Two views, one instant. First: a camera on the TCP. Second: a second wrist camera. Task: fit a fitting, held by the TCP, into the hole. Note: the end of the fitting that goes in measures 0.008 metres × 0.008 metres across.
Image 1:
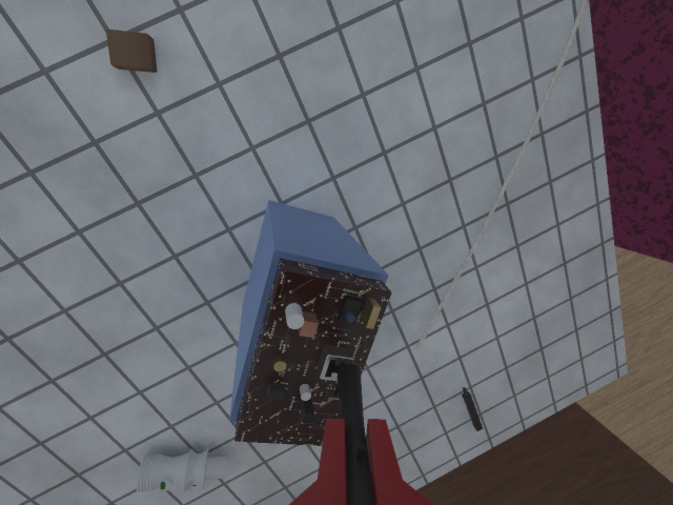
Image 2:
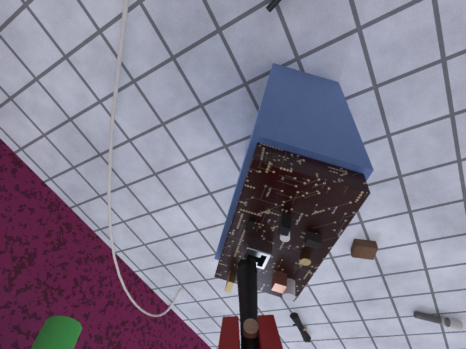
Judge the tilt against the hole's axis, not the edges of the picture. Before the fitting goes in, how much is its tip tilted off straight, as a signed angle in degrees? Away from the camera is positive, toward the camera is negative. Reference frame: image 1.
+4°
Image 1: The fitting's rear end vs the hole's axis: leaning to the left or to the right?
Left
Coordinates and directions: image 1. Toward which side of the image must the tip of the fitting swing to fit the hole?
Left
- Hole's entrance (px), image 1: (337, 369)
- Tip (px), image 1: (347, 367)
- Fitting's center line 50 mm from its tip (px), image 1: (359, 489)
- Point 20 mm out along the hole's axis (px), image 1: (349, 406)
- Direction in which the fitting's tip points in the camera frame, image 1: [-0.03, -0.31, 0.95]
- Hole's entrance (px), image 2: (255, 259)
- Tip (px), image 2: (246, 260)
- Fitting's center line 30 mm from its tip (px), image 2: (249, 325)
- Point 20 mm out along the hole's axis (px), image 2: (249, 299)
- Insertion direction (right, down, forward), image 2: [0.18, -0.56, 0.80]
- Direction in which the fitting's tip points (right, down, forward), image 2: [0.00, -0.57, 0.82]
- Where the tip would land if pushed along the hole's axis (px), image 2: (246, 259)
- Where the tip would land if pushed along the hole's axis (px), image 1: (347, 366)
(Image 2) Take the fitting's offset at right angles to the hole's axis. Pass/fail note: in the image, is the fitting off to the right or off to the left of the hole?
Off to the left
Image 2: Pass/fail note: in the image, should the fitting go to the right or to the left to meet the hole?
To the right
